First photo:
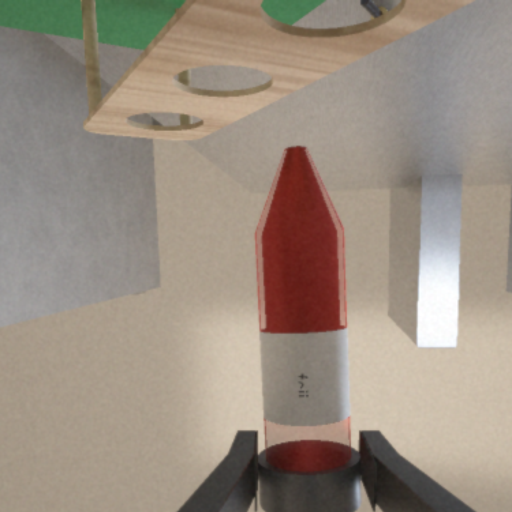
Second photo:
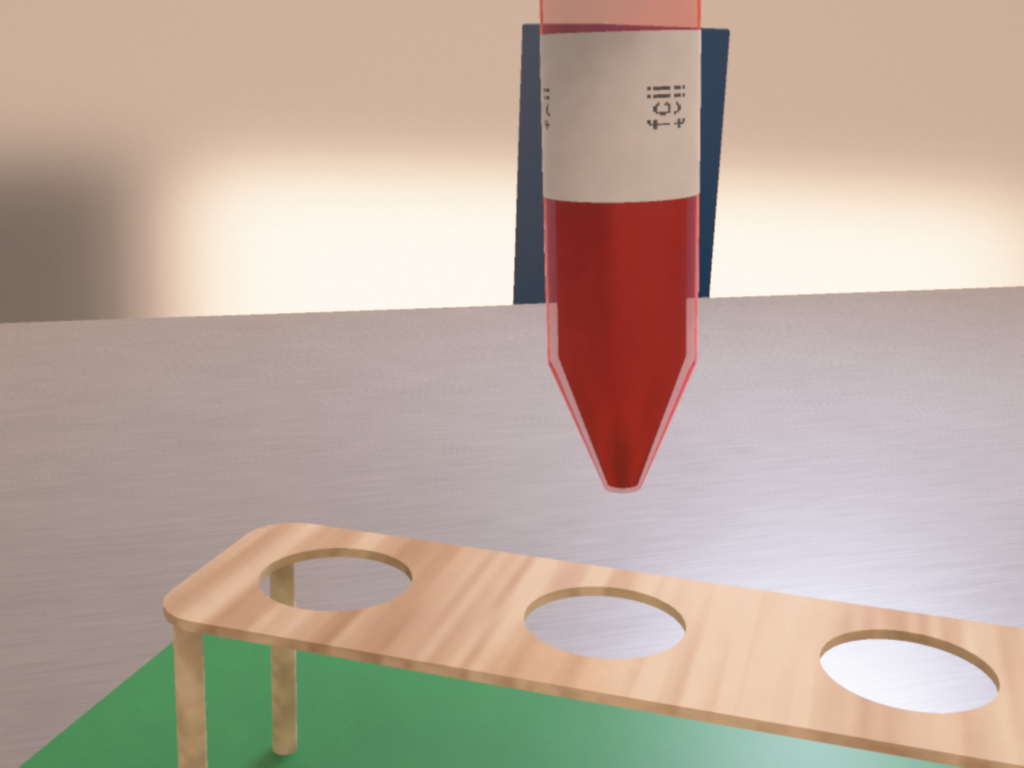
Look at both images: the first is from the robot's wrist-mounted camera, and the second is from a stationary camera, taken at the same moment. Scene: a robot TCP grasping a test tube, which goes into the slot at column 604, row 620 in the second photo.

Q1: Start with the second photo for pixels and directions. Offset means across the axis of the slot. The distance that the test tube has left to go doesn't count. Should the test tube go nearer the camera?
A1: Yes
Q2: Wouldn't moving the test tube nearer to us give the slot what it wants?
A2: Yes
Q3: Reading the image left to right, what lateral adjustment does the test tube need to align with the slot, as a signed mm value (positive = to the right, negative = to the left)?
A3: -1.8 mm
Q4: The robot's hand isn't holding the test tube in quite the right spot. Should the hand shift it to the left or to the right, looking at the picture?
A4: It should shift it to the left.
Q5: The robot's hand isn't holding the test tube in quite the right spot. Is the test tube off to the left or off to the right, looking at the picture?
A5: It's off to the right.
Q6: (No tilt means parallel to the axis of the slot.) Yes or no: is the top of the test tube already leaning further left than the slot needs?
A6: yes
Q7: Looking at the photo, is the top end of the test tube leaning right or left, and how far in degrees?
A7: Left, 4°
